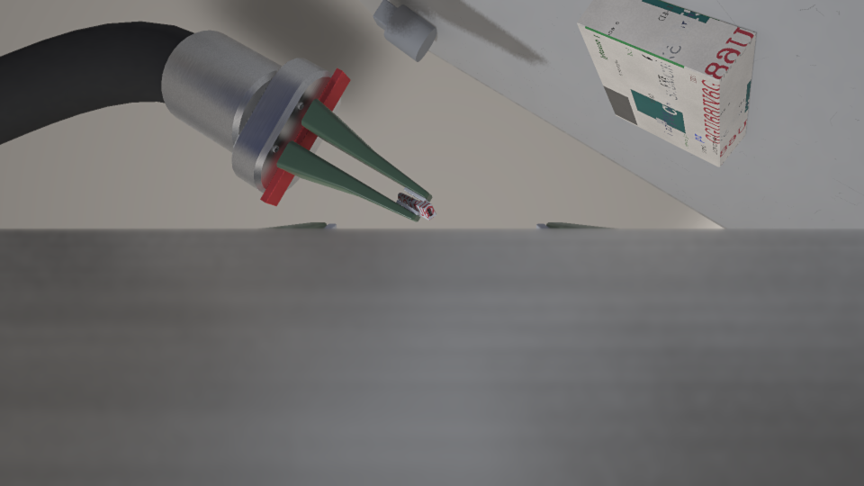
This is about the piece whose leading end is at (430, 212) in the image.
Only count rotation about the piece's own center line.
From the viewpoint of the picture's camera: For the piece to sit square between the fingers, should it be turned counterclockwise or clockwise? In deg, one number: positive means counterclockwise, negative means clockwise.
27

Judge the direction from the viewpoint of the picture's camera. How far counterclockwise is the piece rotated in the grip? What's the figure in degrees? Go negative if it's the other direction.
-27

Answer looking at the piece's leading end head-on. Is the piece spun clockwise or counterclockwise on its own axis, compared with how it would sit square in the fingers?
clockwise

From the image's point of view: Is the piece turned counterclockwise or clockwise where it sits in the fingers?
clockwise
